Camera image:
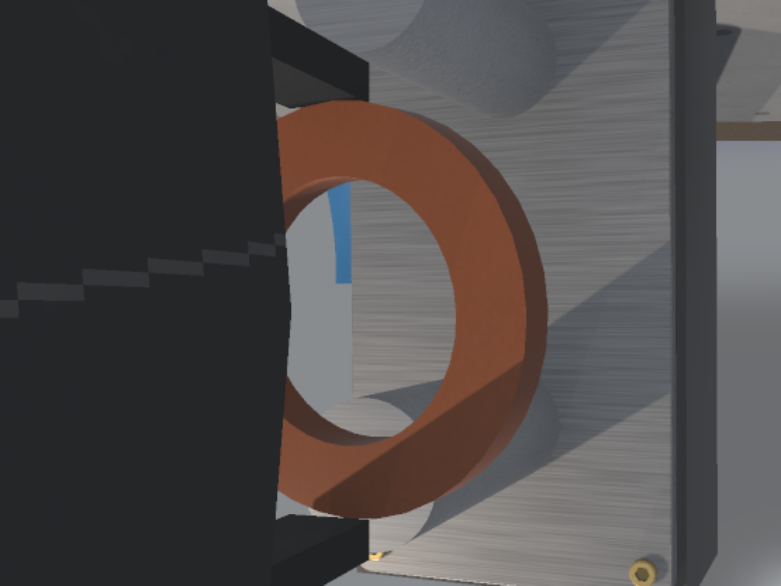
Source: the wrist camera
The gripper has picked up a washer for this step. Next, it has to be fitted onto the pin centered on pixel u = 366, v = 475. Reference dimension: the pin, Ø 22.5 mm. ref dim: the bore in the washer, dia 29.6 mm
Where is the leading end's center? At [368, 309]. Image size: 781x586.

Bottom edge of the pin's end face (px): [382, 552]
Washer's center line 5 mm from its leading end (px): [341, 312]
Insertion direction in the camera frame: [0.33, -0.02, 0.94]
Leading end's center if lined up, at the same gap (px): [266, 512]
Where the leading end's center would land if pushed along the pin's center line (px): [454, 305]
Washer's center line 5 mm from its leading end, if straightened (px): [345, 310]

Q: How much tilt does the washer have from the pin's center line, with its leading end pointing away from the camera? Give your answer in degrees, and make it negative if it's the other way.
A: -6

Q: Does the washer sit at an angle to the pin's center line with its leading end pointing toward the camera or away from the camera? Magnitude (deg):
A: Toward, 6°

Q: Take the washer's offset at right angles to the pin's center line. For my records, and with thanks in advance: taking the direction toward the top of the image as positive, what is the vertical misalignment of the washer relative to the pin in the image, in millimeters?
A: +21 mm

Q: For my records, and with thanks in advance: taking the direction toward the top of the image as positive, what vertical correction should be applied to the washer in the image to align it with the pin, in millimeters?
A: -21 mm

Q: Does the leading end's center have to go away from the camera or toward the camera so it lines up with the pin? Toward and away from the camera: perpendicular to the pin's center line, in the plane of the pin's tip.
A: Away

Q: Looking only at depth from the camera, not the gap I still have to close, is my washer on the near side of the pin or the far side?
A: It's on the near side.
